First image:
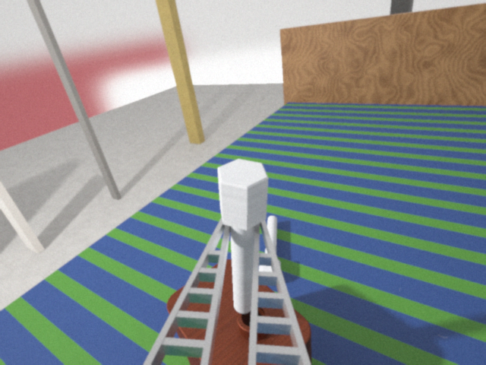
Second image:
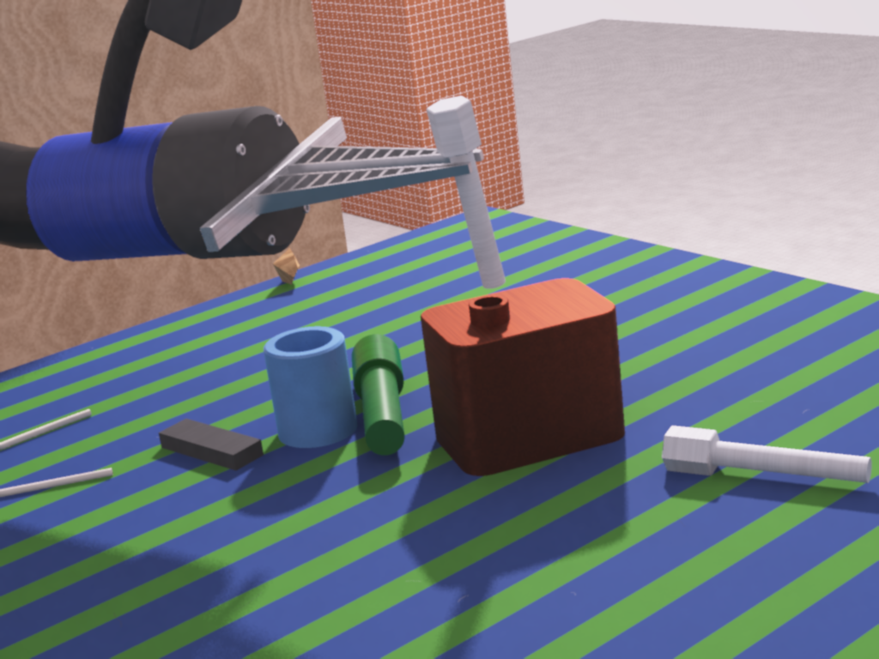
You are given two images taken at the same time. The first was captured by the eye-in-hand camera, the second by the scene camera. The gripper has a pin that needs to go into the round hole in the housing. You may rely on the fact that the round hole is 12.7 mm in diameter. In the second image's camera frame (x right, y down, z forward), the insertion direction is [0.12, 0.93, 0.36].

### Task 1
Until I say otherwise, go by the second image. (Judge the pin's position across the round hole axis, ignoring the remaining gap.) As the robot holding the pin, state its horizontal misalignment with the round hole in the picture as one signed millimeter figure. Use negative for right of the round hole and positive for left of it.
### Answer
-3.4 mm

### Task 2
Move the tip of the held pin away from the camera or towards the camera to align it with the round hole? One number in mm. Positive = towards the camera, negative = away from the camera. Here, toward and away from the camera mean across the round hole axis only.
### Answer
3.2

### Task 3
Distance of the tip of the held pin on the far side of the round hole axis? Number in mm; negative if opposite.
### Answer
3.2

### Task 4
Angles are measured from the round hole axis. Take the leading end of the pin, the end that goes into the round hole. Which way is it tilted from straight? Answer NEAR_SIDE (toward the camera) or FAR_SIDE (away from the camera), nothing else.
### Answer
FAR_SIDE

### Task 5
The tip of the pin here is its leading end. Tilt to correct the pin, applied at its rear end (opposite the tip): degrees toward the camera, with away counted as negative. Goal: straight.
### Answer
-5°
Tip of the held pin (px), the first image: (243,304)
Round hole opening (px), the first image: (253,315)
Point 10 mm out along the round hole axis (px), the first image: (250,303)
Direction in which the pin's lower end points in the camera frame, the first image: [0.02, 0.81, 0.59]
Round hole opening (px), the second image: (488,301)
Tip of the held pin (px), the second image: (494,283)
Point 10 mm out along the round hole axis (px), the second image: (485,280)
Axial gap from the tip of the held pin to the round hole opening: 7.0 mm
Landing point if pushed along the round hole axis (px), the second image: (495,298)
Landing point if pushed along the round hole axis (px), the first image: (245,312)

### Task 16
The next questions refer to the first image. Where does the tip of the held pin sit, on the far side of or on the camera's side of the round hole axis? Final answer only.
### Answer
Far side

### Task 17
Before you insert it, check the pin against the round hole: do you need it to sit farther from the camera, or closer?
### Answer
Closer
